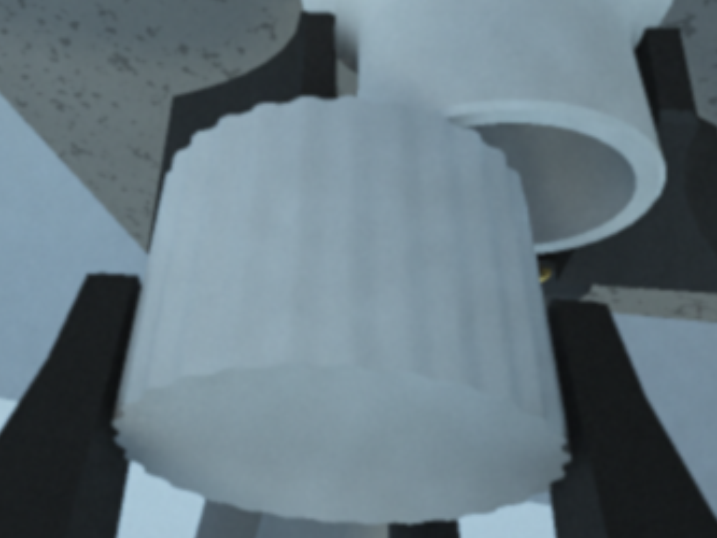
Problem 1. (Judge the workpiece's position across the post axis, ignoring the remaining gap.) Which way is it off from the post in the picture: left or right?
Left
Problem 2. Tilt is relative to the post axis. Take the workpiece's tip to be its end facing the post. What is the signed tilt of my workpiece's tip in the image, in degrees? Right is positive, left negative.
-2°
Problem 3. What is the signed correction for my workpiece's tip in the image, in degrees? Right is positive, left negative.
2°
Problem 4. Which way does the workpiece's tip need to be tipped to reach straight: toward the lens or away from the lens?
Toward the lens, by 4°.
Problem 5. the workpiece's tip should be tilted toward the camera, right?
yes
